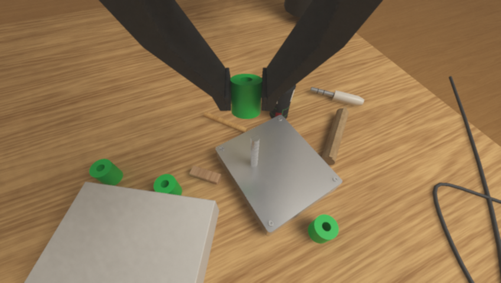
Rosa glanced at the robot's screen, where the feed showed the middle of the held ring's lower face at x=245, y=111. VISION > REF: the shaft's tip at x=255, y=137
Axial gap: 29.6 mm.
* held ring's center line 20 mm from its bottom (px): x=246, y=82
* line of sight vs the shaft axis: 34°
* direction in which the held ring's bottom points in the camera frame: [-0.03, 0.79, 0.61]
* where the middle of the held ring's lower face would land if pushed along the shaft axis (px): x=246, y=137
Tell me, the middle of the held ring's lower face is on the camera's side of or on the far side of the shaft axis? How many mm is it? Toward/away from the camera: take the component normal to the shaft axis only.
far side, 0.3 mm
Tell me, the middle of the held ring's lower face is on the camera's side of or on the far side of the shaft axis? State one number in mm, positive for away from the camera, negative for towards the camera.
0.3
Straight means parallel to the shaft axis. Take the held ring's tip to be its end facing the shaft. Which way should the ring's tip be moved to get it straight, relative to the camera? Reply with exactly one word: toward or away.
away
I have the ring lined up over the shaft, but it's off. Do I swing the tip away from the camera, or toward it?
Away from the camera.
